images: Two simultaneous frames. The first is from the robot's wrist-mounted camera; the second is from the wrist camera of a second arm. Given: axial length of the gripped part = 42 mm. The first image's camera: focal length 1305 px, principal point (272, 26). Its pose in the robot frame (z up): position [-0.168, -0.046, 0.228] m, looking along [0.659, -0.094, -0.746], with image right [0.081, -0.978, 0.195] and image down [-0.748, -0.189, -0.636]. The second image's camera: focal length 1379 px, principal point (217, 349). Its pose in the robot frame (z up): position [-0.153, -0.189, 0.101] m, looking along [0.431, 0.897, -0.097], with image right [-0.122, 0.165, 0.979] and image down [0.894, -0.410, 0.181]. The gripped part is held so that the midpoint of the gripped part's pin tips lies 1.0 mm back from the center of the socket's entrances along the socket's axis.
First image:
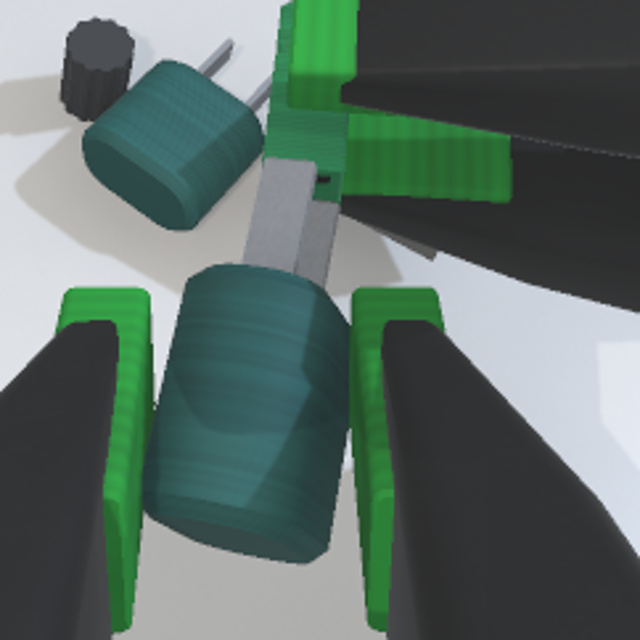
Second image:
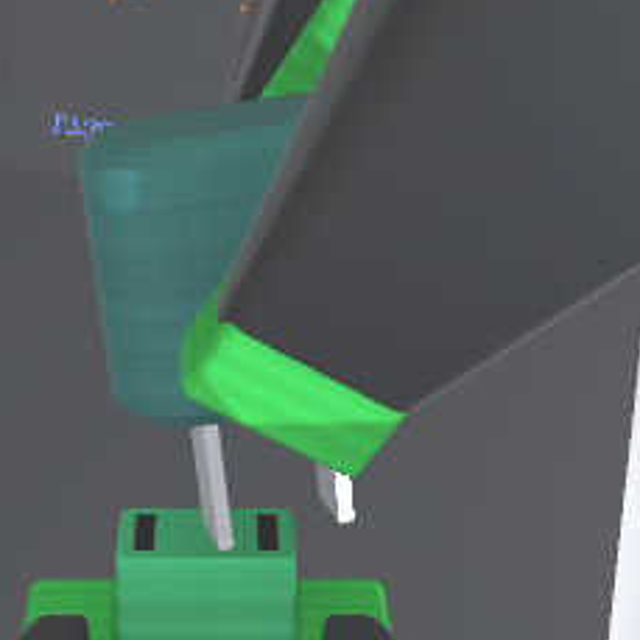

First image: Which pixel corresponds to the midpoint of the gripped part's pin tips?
(304, 181)
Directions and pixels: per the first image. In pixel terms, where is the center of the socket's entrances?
(300, 200)
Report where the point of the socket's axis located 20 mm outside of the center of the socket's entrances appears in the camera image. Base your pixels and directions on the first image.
(284, 350)
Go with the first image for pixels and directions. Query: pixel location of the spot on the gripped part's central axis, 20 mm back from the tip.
(272, 340)
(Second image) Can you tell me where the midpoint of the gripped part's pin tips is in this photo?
(278, 525)
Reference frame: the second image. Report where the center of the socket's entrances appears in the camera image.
(206, 532)
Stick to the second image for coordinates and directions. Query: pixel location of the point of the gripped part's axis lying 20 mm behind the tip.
(256, 342)
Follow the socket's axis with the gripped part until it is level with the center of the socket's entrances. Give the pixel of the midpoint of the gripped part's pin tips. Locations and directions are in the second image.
(278, 534)
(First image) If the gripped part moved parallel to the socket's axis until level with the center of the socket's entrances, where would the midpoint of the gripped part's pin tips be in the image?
(304, 173)
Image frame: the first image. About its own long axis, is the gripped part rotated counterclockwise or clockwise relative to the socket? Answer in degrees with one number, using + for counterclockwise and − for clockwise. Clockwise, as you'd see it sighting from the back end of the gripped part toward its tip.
15
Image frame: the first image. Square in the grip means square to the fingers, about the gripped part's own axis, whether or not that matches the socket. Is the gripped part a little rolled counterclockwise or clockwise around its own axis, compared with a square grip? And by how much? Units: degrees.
counterclockwise, 15 degrees
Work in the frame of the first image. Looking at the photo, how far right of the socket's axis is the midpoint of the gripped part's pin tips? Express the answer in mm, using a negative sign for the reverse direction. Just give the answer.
0.2
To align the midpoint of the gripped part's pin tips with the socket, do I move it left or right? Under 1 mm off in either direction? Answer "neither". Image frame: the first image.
neither
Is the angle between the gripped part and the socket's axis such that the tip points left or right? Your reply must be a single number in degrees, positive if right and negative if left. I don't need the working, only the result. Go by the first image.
5
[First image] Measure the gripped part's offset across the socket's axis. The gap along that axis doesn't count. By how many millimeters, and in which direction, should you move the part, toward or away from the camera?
7.4 mm away from the camera
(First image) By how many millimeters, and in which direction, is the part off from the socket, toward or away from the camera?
7.4 mm toward the camera
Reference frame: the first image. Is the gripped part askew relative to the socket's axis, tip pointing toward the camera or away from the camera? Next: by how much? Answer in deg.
toward, 7 degrees
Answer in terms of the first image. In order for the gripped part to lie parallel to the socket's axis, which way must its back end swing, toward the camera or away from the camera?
toward
